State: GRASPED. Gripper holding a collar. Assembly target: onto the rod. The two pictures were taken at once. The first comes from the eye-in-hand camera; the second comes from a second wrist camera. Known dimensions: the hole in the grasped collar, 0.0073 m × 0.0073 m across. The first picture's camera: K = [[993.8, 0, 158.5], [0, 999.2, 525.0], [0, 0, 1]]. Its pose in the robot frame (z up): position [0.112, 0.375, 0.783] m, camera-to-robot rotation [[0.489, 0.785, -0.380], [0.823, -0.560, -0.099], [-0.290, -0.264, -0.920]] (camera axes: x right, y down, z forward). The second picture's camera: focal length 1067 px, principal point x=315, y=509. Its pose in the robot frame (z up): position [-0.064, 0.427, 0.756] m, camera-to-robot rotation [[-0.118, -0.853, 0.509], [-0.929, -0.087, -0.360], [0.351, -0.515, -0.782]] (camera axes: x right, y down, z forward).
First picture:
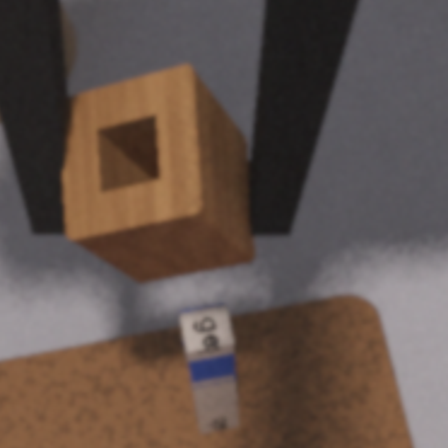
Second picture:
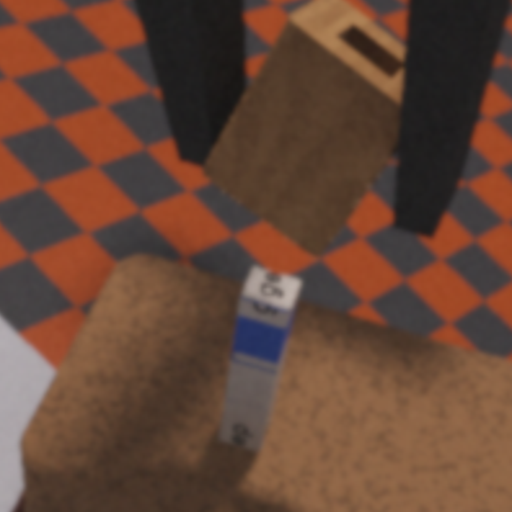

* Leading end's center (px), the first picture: x=191, y=211
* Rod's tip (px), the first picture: x=206, y=327
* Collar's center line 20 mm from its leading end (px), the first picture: x=128, y=154
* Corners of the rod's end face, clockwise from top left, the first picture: x=179, y=311, x=225, y=302, x=233, y=343, x=187, y=352
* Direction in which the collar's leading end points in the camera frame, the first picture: [0.38, 0.03, 0.92]
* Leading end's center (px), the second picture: x=280, y=195
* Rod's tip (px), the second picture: x=271, y=289
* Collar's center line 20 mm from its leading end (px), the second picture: x=371, y=51
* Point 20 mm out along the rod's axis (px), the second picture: x=293, y=168
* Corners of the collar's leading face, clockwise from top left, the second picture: x=197, y=173, x=246, y=134, x=353, y=214, x=316, y=261
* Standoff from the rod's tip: 20 mm
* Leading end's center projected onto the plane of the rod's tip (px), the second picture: x=258, y=316
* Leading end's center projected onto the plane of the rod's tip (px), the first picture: x=200, y=292

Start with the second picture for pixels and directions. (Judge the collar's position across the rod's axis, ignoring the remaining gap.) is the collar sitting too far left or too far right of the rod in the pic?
too far left

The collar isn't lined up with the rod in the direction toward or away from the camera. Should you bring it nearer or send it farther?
Farther

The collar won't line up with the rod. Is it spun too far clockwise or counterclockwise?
It's spun 9° too far clockwise.

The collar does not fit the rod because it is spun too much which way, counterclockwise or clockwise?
clockwise

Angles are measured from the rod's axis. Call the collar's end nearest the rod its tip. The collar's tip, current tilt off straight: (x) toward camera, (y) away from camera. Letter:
x

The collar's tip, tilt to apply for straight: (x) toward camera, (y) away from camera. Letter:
y

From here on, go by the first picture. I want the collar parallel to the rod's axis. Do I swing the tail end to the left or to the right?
Right

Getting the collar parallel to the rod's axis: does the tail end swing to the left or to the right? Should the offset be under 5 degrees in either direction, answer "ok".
Right
